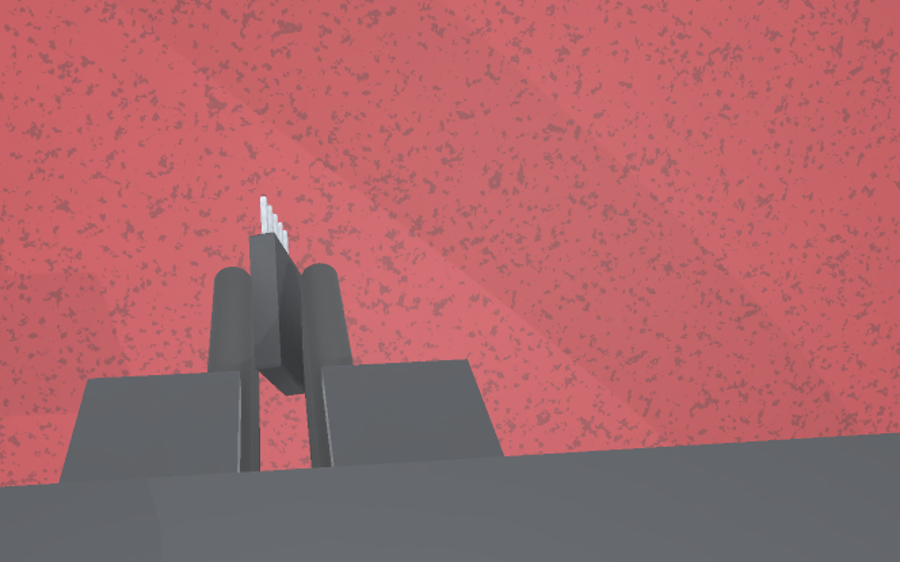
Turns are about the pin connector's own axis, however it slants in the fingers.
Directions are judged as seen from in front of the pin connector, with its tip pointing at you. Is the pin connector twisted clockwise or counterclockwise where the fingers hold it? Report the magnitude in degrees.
clockwise, 15°
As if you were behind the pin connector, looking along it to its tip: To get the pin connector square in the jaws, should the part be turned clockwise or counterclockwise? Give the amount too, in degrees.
clockwise, 15°
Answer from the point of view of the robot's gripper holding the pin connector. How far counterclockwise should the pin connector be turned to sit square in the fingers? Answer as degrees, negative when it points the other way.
-15
